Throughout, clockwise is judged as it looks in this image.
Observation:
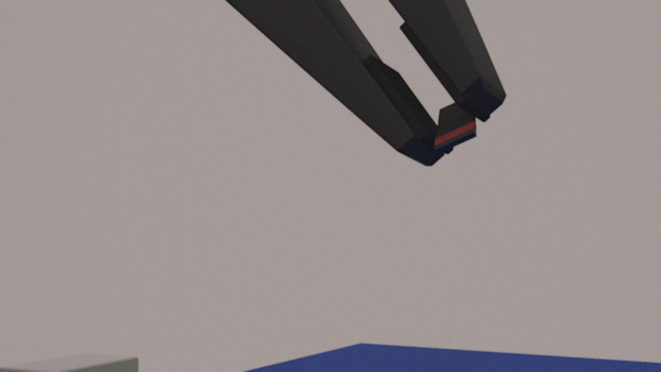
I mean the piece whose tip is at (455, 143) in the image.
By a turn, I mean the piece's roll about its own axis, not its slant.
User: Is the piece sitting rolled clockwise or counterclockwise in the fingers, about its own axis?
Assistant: Clockwise
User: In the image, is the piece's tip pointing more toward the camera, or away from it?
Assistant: Toward
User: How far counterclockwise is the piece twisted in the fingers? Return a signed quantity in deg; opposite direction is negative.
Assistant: -17
